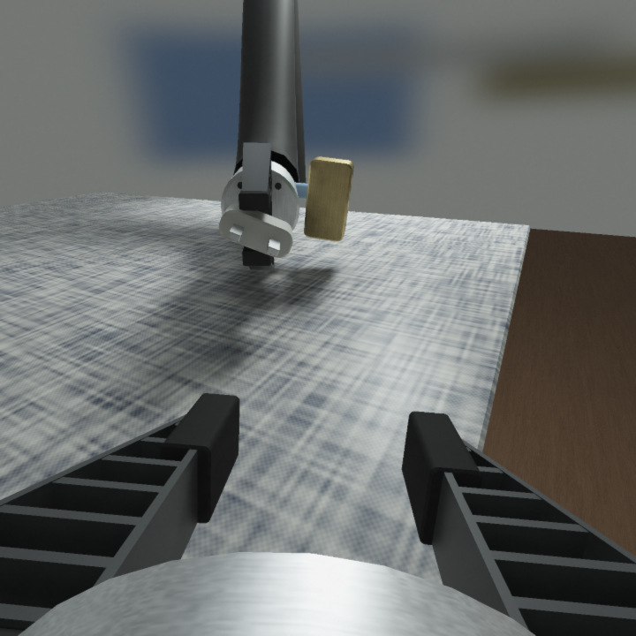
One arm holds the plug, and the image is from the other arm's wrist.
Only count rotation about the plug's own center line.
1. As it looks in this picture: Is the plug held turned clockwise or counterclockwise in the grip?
clockwise
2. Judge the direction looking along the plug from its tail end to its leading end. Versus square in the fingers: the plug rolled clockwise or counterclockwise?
counterclockwise
